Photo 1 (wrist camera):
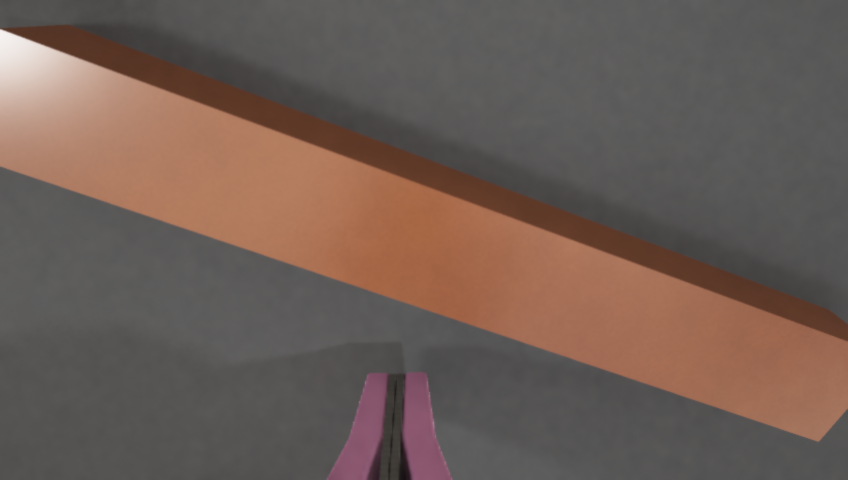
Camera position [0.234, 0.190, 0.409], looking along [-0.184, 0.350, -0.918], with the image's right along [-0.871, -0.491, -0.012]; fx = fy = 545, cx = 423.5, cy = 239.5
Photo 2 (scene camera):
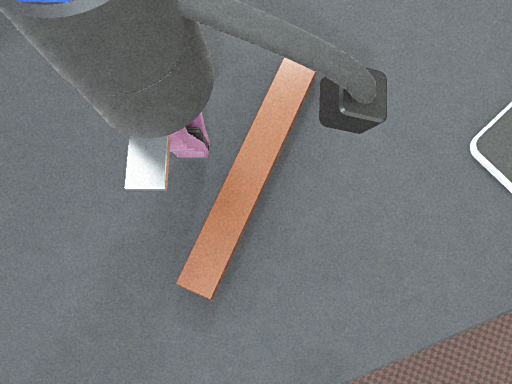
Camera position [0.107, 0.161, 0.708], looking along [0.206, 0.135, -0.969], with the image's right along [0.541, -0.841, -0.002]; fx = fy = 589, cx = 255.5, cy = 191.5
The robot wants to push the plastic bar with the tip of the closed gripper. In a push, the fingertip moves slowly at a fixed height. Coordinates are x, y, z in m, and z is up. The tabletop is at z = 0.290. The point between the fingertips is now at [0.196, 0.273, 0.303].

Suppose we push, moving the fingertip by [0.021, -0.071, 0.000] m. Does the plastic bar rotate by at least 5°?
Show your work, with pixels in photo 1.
The push goes from [399, 408] to [479, 109].
In photo 1, it goes mostly up.
The center of mass is at [467, 246]. Projected to the push's height, it's at [468, 251].
The push's line passes left of the center of mass.
Pushing up, left of the center of mass, turns it clockwise.
Answer: Yes
